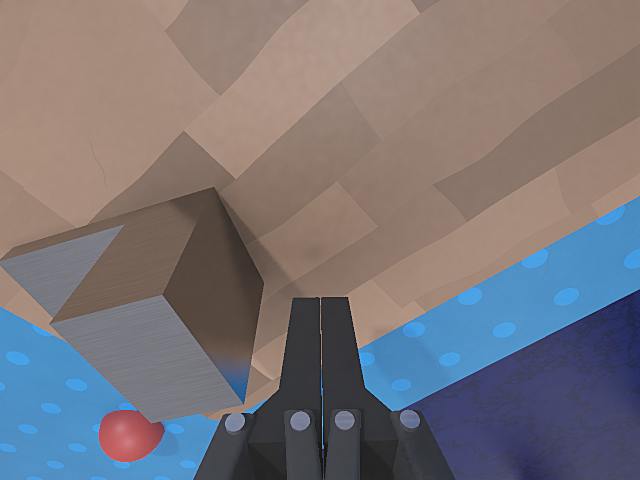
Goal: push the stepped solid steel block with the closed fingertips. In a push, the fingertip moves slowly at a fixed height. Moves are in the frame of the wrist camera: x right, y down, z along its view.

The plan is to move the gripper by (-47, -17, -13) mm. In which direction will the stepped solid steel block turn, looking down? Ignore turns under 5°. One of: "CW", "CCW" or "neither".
CCW
